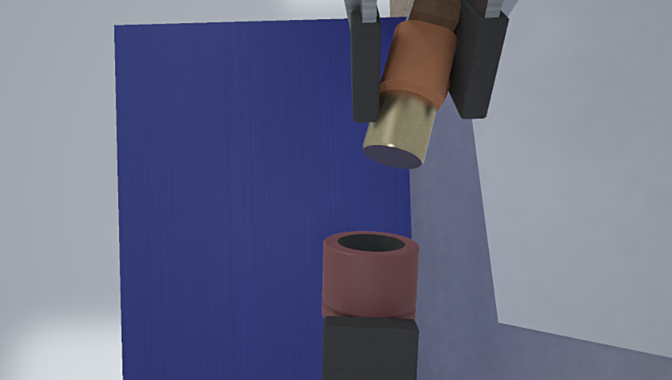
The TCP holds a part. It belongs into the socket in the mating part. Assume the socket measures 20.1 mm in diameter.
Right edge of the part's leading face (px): (421, 164)
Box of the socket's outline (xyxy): [337, 233, 405, 251]
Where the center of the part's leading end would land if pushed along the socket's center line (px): (387, 246)
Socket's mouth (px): (371, 242)
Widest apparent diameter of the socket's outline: 68 px
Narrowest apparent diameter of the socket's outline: 17 px
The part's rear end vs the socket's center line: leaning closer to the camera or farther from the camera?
Farther
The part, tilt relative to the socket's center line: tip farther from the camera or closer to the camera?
Closer
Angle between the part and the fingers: 56 degrees
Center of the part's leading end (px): (392, 157)
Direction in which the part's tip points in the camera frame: [-0.27, 0.94, -0.22]
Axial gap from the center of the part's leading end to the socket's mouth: 25.4 mm
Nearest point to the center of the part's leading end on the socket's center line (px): (374, 156)
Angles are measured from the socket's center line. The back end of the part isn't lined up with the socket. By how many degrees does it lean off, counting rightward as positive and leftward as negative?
+12°
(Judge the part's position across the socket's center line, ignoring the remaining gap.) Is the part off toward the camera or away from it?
toward
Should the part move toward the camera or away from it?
away
